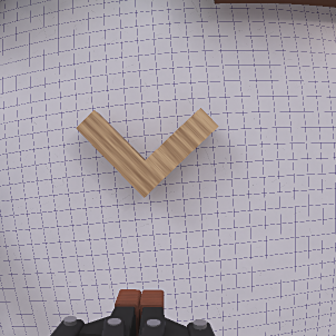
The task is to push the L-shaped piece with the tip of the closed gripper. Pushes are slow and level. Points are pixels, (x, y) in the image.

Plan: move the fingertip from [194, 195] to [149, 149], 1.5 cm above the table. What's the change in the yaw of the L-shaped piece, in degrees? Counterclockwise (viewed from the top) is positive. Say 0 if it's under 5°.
0
